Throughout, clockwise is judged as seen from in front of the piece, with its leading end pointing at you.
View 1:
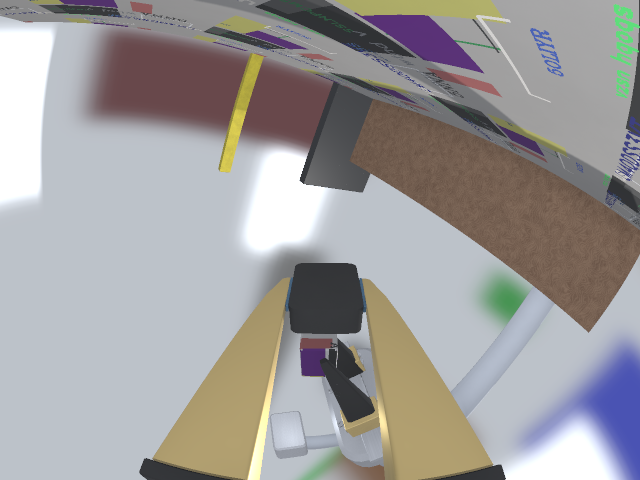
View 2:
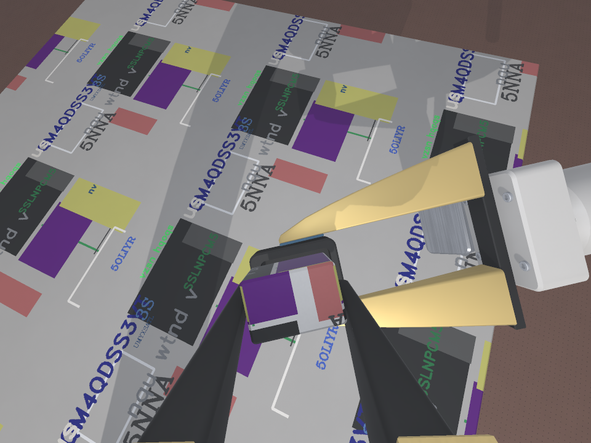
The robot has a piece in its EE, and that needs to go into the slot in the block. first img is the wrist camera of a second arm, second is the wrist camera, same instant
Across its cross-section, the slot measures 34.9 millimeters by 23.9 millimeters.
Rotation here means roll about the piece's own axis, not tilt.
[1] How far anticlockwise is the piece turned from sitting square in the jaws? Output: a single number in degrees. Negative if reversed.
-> -11
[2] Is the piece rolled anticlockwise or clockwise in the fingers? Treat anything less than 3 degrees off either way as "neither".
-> Clockwise
